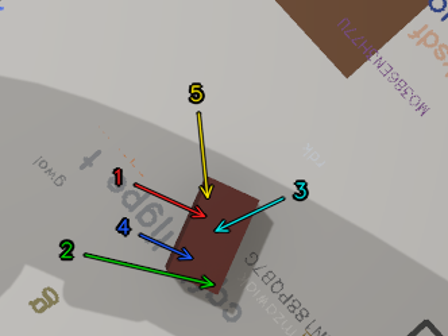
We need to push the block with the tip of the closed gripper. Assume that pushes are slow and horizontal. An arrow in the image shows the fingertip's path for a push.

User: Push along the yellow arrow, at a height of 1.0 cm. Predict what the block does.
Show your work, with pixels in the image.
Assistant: The push goes from [198, 113] to [207, 197].
In the image, it goes mostly down.
The center of mass is at [211, 233].
The push's line passes through the center of mass.
Pushing down, through the center of mass, slides it with almost no turn.
Answer: It slides along with almost no turn.
